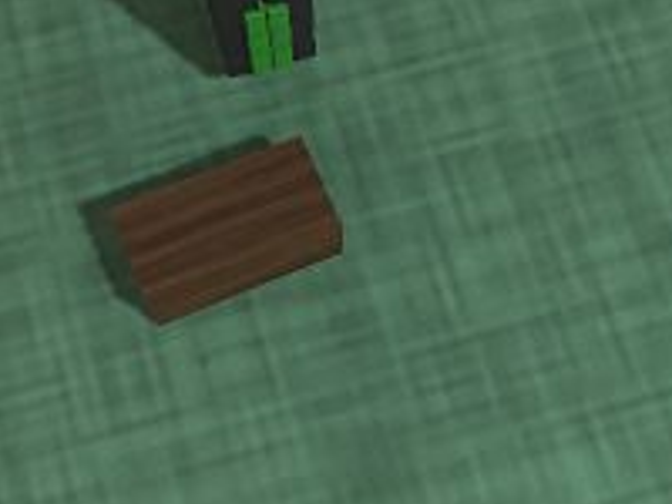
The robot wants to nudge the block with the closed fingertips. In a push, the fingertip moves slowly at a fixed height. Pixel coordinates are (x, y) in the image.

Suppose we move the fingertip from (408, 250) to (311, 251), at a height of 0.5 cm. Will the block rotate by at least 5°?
No
